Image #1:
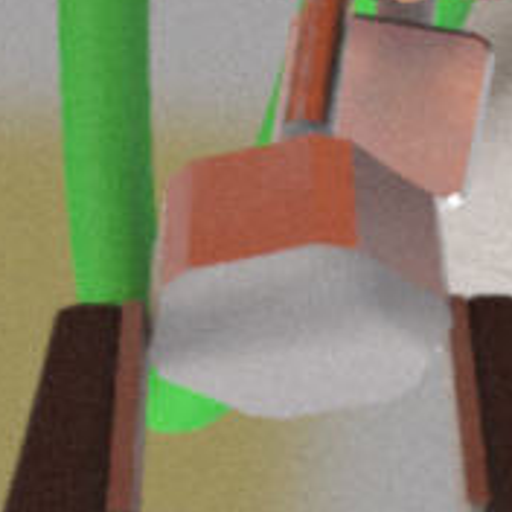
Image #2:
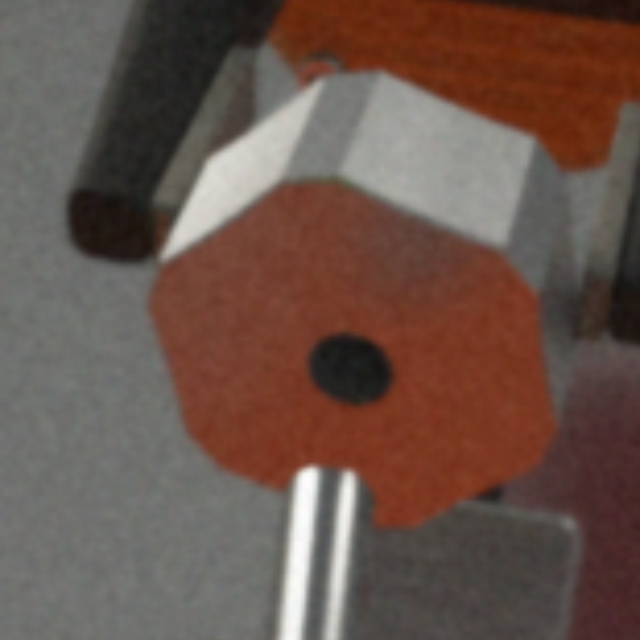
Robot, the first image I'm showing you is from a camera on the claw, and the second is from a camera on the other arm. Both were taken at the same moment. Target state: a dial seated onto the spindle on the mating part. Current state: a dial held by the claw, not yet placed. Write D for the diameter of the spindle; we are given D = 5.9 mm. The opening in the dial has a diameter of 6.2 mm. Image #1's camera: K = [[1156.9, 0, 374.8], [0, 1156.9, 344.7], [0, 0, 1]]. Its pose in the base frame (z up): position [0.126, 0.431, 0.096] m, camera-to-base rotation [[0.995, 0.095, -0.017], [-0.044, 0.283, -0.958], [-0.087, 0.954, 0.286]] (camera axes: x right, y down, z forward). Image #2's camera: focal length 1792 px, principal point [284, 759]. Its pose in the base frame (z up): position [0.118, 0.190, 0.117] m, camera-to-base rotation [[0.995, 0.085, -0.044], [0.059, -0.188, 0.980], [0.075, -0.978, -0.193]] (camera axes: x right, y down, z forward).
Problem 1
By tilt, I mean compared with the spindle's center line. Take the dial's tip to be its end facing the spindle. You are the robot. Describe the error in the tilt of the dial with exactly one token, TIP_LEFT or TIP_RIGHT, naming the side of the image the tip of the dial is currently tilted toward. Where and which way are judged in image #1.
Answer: TIP_LEFT
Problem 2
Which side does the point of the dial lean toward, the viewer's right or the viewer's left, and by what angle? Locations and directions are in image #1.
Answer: The viewer's left, 8.0°
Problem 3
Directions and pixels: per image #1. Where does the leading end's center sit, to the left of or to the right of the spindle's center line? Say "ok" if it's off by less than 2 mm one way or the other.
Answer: ok
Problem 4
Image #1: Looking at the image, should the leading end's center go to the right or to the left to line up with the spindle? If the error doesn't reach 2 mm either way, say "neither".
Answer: neither
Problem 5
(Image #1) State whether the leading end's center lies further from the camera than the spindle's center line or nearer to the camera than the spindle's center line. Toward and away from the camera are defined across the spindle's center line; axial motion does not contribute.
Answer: nearer
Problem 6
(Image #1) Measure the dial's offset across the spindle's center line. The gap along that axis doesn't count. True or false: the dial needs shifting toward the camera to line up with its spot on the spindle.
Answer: False
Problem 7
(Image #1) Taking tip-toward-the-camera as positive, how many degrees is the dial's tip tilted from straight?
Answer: -4.3 degrees
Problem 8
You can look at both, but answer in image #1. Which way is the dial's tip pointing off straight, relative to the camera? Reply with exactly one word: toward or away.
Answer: away
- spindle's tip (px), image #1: [307, 141]
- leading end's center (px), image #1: [295, 233]
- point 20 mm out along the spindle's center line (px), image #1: [282, 296]
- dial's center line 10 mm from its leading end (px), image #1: [297, 314]
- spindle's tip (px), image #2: [330, 494]
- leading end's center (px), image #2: [350, 370]
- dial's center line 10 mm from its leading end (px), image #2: [380, 285]
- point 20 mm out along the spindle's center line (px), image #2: [352, 292]
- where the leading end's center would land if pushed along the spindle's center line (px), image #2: [335, 504]
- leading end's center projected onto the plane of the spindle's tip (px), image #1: [310, 136]
